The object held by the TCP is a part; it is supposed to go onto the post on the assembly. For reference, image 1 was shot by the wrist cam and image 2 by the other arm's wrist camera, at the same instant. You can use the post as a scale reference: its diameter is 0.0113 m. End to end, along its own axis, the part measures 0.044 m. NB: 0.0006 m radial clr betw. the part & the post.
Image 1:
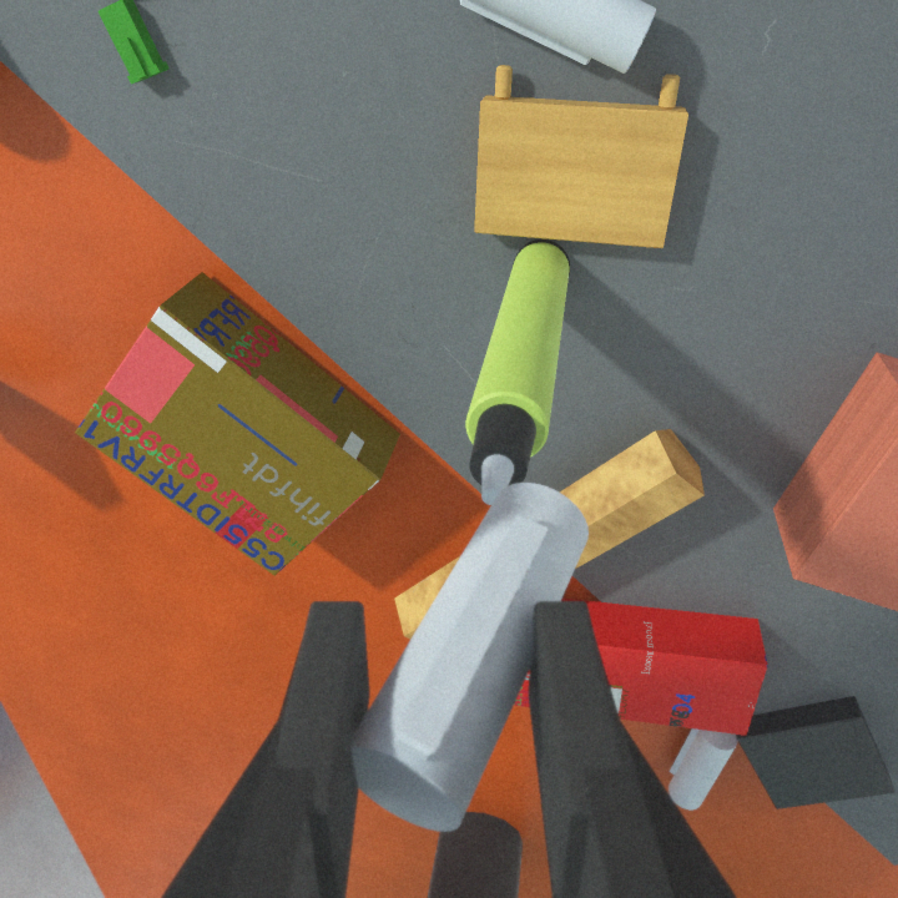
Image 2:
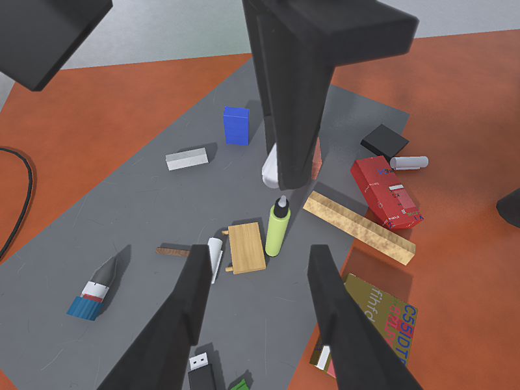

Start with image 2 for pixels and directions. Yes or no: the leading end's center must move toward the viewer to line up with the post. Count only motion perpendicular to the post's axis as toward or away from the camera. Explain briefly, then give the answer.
Image 2: leading end at (273, 178), post at (283, 197)
Image 1: leading end at (541, 519), post at (491, 497)
Let g be the gap along the axis, d the offset away from image 2's camera, and s the offset to the right in image 2
s ≈ -9.3 mm
In image 2 it looks 11.0 mm out along the axis: 0.53 g + 0.85 d + 0.04 s = 11.0
In image 1 it looks 7.7 mm across the axis (right is positive): 0.97 d - 0.24 s = 7.7
Solving: g = 12.4 mm, d = 5.6 mm
Answer: Yes
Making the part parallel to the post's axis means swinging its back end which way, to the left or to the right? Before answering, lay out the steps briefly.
Leading end at (273, 178)
10 mm back along its center line: (277, 172)
If it were straight, that would be at (274, 169)
The difference has a component of 3.4 px to the right
At about 1.58 px/mm, that's 3.4 / 1.58 = 2.2 mm
Its back end leans asin(2.2 / 10) = 13° that way, so its leading end points to the left
Answer: Left
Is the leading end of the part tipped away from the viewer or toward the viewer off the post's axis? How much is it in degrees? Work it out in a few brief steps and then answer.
Leading end at (273, 178)
10 mm back along its center line: (277, 172)
If it were straight, that would be at (274, 169)
The difference has a component of 2.5 px toward the viewer
At about 1.26 px/mm, that's 2.5 / 1.26 = 2.0 mm
Its back end leans asin(2.0 / 10) = 12° that way, so its leading end points away from the viewer
Answer: Away, 12°
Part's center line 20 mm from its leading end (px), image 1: (486, 623)
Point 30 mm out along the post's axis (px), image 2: (289, 171)
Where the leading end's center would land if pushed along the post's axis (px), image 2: (271, 188)
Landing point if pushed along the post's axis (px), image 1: (547, 470)
